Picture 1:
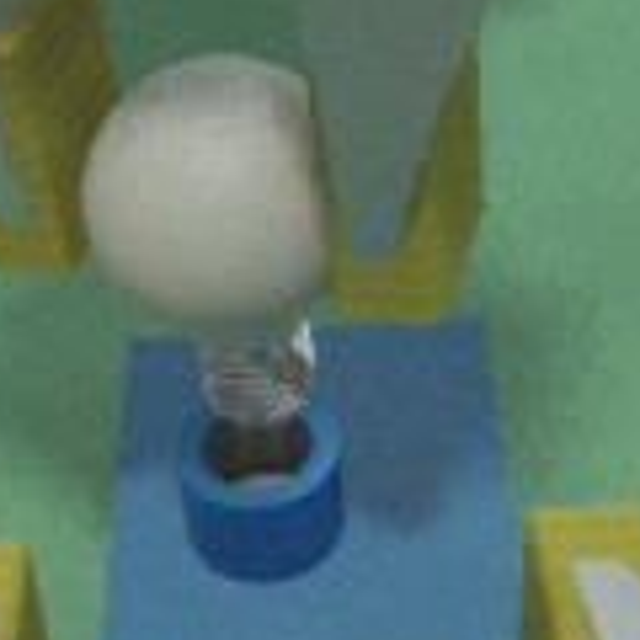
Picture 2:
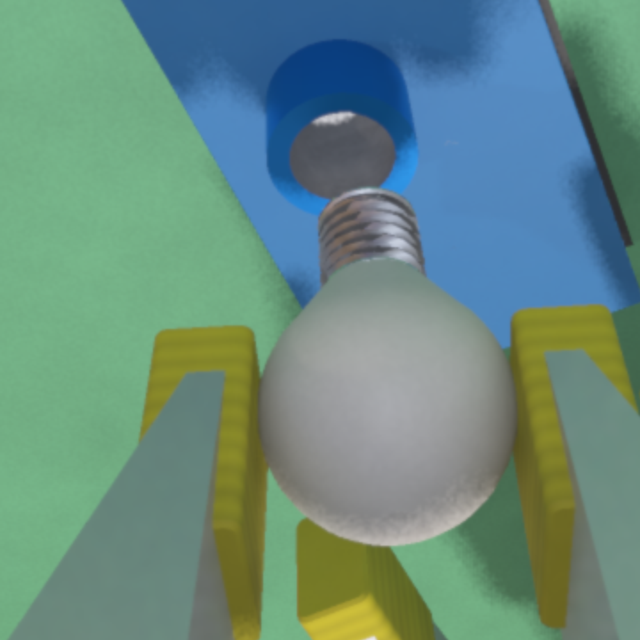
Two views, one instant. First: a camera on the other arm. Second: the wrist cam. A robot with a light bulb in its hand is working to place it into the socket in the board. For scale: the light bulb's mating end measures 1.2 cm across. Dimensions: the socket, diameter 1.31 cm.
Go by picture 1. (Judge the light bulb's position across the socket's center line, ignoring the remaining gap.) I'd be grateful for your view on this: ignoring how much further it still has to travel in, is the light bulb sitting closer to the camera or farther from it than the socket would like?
closer

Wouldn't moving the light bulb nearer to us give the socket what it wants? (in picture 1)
No

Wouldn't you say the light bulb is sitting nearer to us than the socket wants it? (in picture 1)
Yes

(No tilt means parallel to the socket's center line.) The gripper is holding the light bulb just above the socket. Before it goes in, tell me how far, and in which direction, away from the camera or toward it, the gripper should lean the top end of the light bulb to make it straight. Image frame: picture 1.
6 degrees, away from the camera

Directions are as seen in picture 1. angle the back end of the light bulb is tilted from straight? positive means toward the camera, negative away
+6°

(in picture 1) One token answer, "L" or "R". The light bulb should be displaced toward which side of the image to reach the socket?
L

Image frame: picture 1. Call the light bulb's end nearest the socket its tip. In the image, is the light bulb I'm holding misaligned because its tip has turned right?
Yes

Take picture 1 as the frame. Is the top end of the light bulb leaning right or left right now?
Left

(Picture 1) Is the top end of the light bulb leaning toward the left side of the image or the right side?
Left side
